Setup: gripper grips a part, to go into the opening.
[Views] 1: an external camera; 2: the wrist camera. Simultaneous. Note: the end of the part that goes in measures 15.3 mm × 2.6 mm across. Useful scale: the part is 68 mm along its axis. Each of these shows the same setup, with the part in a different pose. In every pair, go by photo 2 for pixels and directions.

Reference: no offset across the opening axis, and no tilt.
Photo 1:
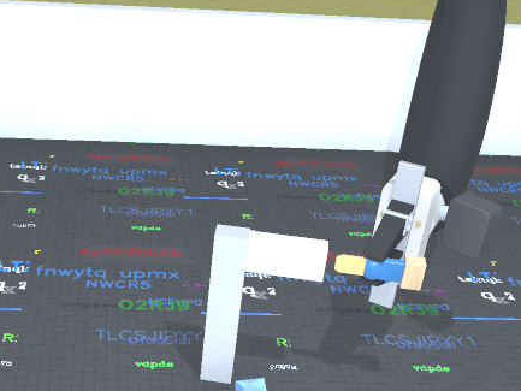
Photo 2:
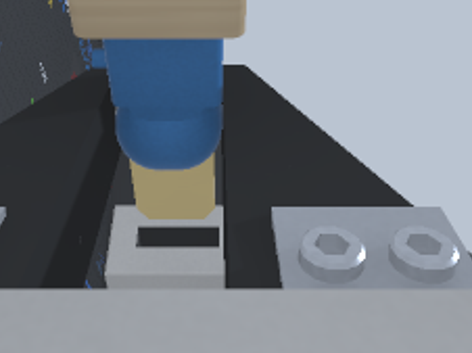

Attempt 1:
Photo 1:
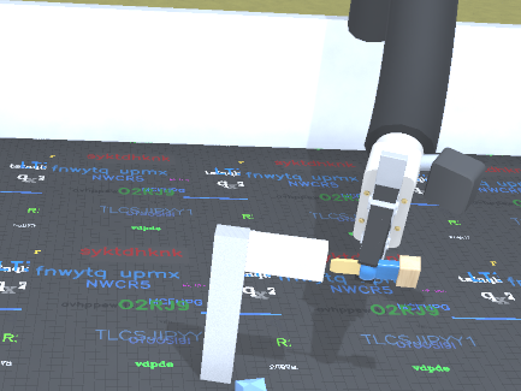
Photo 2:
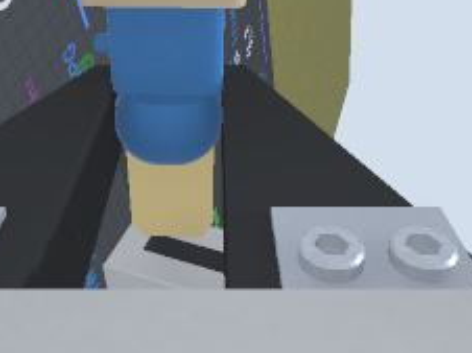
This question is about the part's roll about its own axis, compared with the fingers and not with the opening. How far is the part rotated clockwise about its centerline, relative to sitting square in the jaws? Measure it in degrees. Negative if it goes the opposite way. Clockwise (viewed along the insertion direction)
0.3
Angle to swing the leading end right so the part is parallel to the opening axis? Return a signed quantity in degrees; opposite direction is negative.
3.3
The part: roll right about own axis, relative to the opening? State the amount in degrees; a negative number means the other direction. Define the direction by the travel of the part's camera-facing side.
21.3

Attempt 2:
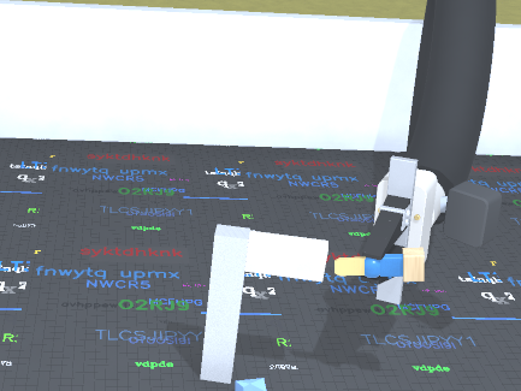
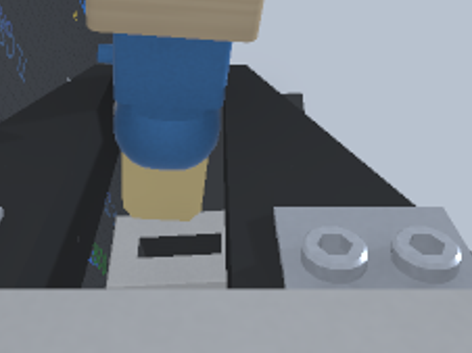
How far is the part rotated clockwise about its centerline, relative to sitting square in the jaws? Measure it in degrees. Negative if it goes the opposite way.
0.0
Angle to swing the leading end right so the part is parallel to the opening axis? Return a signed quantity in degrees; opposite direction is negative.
10.8
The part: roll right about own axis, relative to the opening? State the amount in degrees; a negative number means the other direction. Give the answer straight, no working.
0.0

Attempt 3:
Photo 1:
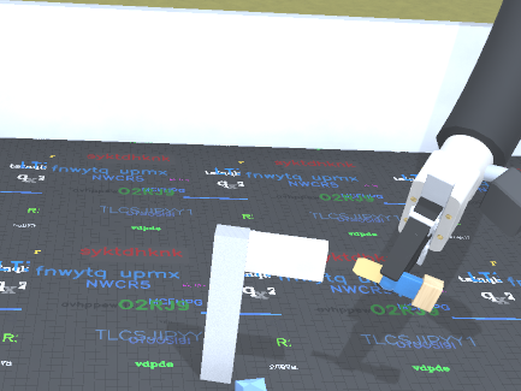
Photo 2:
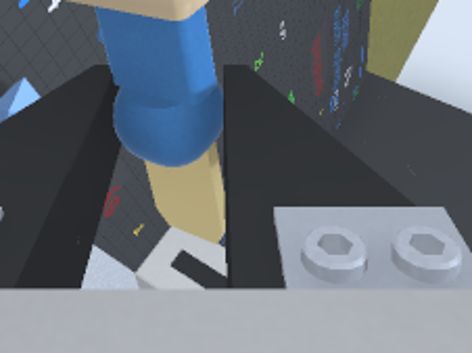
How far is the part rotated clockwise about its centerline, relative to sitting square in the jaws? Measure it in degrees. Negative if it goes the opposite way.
32.0
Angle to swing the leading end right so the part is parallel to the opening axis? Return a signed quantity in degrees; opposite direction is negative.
-2.6
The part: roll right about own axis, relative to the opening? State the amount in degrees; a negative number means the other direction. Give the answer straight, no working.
3.1

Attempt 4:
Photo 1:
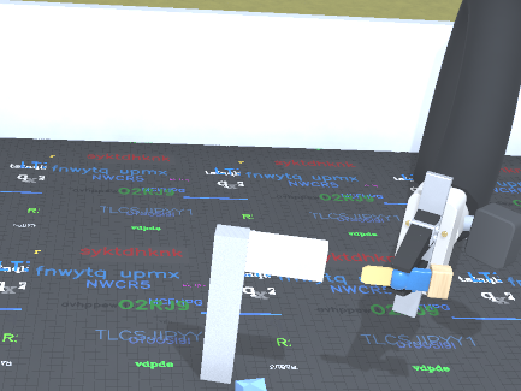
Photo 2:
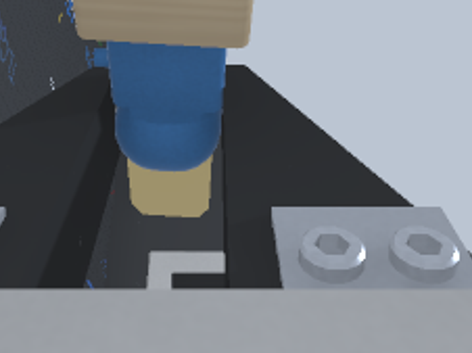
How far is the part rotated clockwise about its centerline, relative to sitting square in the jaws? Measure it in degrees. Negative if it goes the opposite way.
2.6
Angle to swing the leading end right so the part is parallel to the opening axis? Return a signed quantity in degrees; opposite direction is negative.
1.6
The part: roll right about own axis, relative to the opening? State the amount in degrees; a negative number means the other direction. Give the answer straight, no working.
-2.6
